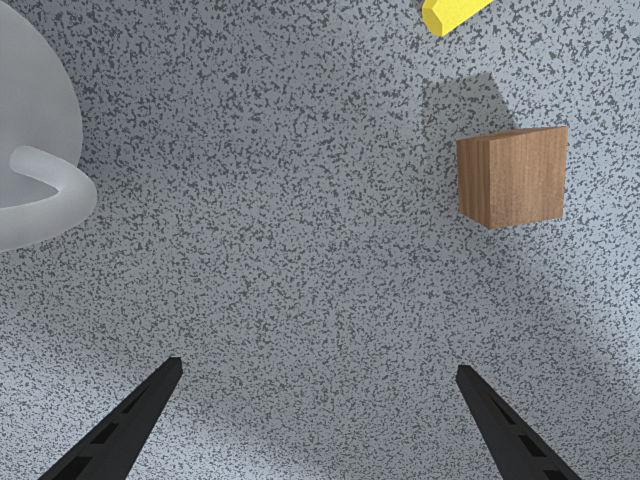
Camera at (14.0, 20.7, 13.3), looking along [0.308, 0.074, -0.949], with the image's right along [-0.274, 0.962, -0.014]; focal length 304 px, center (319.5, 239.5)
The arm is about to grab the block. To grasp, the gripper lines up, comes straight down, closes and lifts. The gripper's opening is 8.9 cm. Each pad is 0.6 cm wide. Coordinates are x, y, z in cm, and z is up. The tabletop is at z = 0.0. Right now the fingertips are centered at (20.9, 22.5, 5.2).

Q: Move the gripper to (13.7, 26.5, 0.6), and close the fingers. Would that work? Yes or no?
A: Yes

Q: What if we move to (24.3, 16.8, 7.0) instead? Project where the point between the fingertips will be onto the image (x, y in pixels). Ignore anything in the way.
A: (98, 457)

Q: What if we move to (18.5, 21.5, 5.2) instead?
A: (310, 297)

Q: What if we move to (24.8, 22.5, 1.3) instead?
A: (298, 373)
